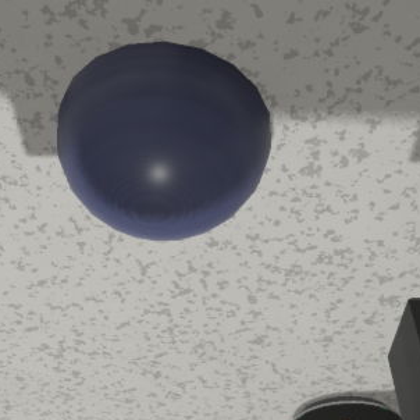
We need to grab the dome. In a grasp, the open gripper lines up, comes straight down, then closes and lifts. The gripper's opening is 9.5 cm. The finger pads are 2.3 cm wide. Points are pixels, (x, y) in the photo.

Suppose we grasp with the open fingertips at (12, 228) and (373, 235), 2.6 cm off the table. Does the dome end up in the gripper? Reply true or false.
false
